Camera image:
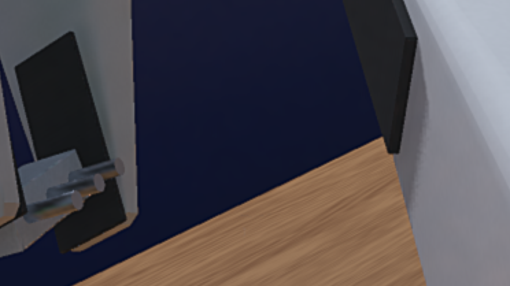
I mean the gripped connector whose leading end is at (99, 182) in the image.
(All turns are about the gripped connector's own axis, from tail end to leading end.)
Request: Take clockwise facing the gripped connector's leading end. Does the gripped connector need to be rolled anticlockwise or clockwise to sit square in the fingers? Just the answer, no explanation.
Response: Clockwise
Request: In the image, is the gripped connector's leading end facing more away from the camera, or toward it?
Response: Toward
